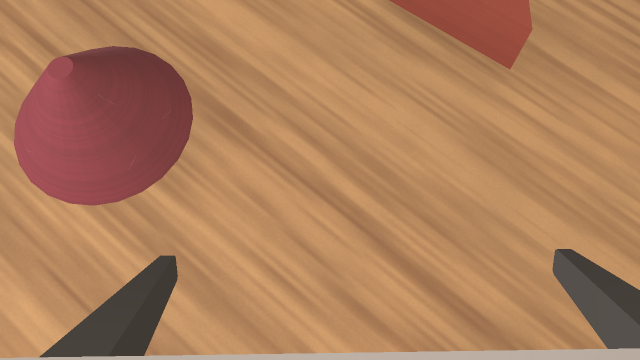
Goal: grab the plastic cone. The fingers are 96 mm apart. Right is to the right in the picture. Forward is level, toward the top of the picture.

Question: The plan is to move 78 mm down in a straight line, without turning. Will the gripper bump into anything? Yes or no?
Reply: Yes
